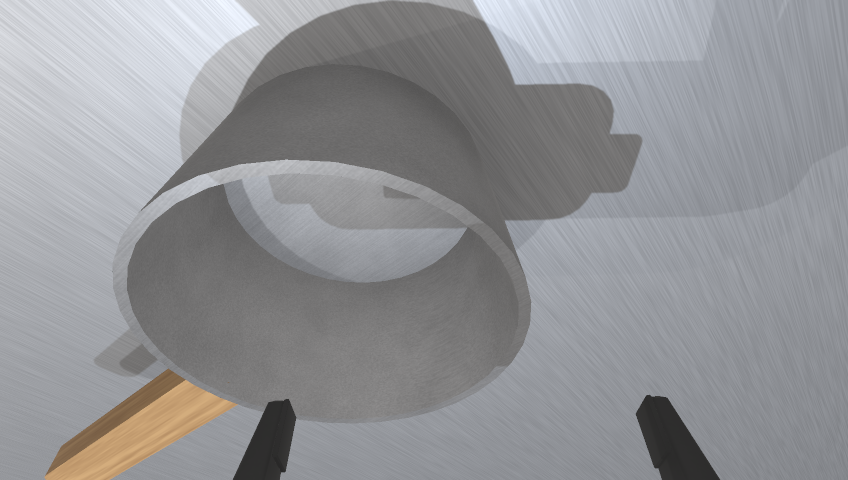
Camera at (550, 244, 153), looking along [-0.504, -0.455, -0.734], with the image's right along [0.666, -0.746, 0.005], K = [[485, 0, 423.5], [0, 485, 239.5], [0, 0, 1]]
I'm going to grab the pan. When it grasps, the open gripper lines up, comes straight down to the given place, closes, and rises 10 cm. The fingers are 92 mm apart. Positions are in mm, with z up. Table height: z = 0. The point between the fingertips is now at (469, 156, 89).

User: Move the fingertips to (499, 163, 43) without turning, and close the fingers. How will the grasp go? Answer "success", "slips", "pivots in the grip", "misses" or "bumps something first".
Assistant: pivots in the grip
